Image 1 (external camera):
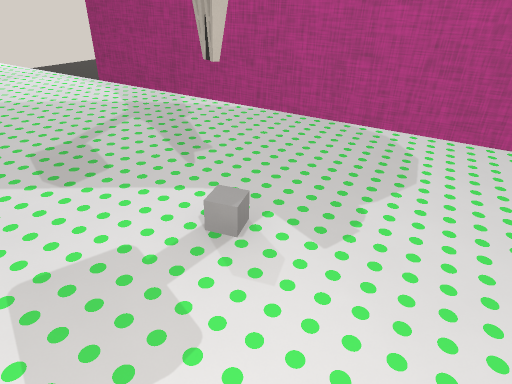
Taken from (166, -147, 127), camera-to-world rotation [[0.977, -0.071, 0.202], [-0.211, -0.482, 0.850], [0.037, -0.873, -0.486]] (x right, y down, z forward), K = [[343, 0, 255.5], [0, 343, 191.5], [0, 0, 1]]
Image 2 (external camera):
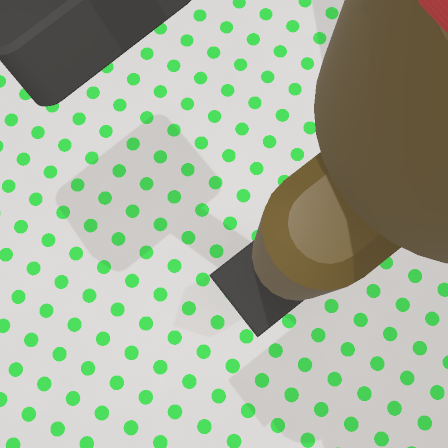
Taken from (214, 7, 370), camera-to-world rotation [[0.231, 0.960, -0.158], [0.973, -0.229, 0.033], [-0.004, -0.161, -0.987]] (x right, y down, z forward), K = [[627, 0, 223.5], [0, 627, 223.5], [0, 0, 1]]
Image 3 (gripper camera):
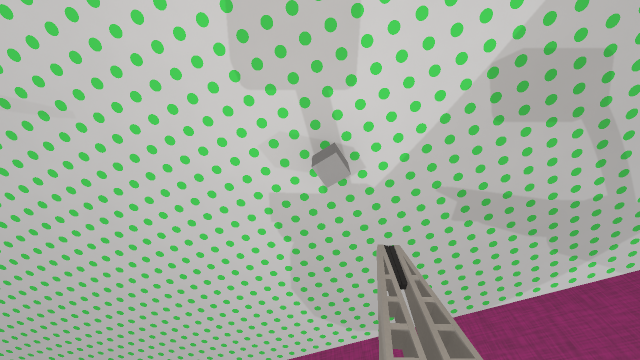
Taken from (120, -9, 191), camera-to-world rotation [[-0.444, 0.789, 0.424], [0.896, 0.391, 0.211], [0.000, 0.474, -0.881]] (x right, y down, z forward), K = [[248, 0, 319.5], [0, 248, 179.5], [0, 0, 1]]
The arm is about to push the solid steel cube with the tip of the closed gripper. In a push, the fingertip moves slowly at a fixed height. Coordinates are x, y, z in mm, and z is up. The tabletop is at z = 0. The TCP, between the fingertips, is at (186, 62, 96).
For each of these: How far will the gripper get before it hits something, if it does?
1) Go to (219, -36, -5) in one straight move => About 137 mm
